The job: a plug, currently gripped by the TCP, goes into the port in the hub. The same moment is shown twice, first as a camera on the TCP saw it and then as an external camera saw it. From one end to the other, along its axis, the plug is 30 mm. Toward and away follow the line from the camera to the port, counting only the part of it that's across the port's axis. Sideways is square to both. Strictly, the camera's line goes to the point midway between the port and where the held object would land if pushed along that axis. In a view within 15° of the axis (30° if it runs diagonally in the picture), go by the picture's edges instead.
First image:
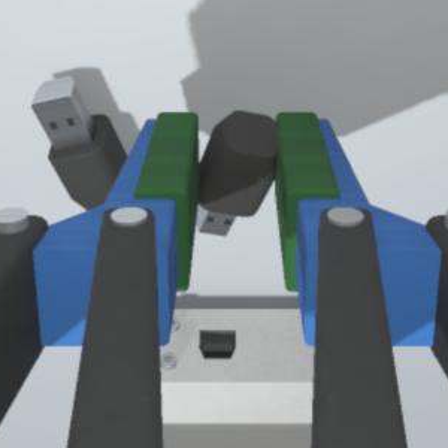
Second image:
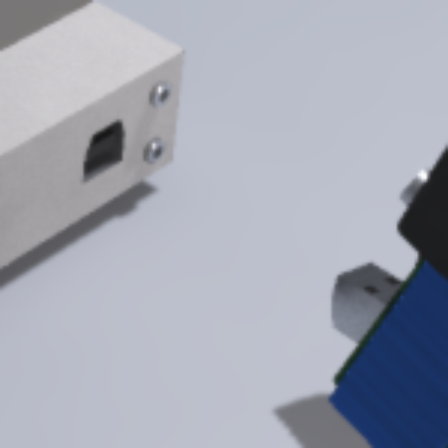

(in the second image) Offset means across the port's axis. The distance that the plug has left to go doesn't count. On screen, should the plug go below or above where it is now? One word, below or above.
below

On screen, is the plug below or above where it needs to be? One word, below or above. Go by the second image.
above

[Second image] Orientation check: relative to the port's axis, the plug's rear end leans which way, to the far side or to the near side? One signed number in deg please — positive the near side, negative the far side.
+19

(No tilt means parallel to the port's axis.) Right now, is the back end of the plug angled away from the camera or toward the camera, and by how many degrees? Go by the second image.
Toward the camera, 19 degrees

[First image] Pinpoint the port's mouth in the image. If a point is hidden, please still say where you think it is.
[217, 344]

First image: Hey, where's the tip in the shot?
[213, 219]

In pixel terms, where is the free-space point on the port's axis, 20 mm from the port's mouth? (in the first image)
[216, 290]

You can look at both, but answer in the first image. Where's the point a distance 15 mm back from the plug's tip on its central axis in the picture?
[231, 179]

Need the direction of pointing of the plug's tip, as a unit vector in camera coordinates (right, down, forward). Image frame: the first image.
[-0.26, 0.60, 0.76]

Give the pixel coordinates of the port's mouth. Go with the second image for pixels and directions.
[104, 149]

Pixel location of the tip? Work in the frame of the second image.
[354, 292]

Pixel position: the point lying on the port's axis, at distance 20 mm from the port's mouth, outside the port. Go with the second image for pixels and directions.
[213, 214]

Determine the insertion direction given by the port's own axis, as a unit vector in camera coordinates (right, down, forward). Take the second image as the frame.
[-0.69, -0.34, 0.64]

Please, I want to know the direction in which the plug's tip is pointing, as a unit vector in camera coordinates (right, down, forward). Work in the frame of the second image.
[-0.47, -0.21, 0.86]

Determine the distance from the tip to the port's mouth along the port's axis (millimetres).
43.4

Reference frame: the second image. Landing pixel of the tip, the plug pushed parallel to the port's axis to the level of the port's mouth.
[106, 144]

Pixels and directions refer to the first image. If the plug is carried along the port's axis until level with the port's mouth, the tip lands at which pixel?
[216, 347]
